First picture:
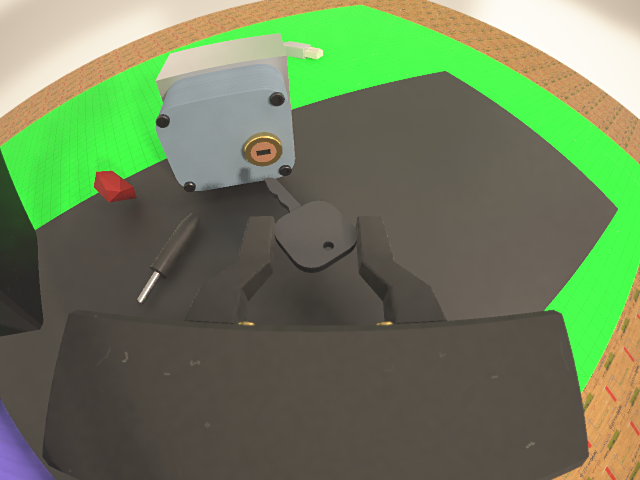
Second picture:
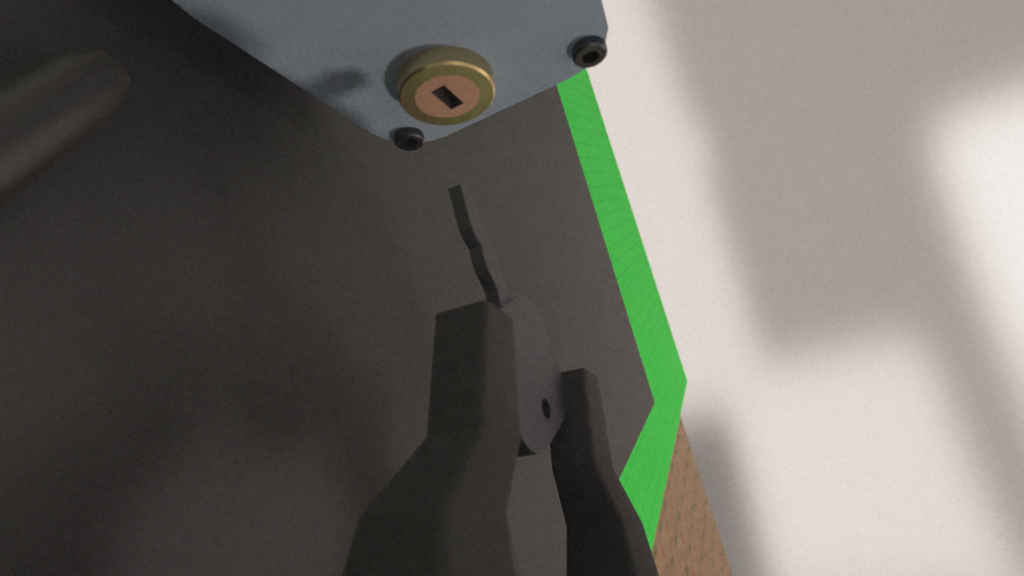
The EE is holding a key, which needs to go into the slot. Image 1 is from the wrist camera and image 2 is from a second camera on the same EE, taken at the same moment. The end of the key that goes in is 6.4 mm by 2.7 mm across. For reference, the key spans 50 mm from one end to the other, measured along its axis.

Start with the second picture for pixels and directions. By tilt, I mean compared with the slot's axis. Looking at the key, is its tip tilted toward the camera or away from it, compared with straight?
toward
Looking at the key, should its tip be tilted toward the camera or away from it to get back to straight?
away
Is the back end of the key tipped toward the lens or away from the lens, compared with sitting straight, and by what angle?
Away from the lens, 22.6°
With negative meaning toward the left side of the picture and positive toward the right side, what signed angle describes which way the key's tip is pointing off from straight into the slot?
-12.8°
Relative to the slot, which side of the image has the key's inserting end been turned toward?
Left
